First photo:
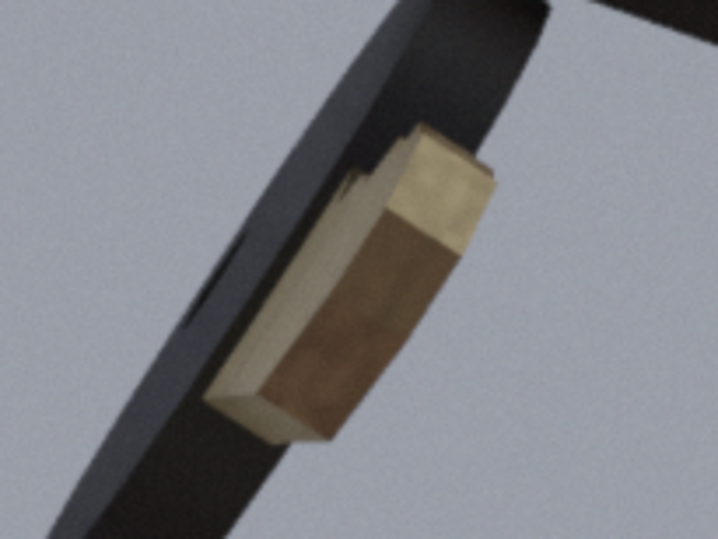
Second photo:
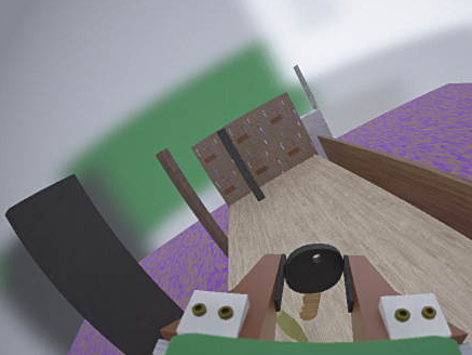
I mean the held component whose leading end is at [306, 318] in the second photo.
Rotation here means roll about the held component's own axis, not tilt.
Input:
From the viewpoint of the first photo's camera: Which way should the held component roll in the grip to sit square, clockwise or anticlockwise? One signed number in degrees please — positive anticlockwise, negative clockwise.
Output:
14

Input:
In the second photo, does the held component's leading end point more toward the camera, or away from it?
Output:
Away
